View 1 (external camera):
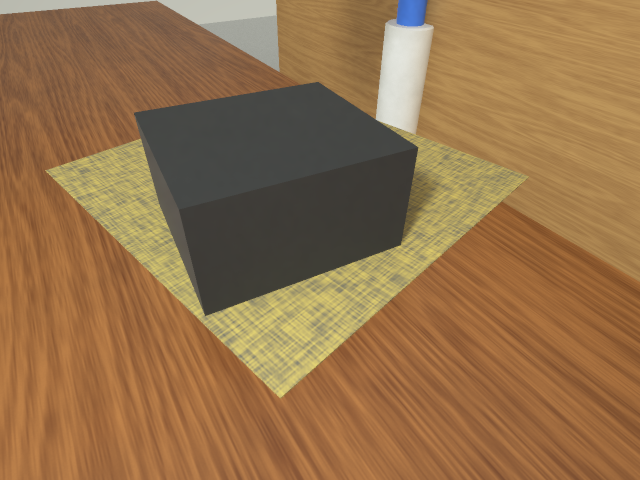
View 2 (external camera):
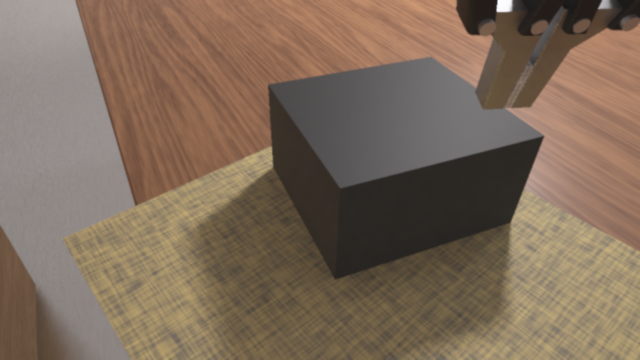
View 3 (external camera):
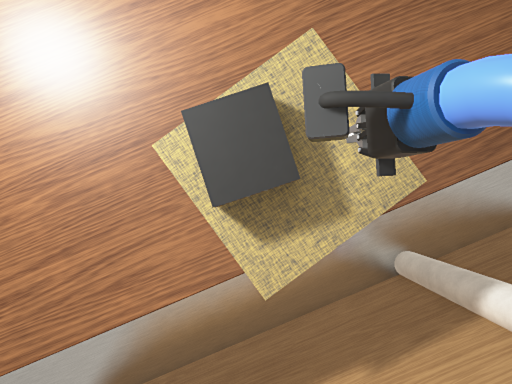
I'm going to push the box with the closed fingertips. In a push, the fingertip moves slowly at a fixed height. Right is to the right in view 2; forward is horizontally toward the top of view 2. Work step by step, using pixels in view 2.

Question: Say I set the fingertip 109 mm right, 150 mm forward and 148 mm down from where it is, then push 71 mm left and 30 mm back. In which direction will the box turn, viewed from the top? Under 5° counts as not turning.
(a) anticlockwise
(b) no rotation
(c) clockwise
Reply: Center of mass: (389, 153)
Path: (529, 173) to (450, 196)
Looking along the push, its line passes 33 mm left of the center of mass.
Pushing on the left turns it clockwise.
Answer: c
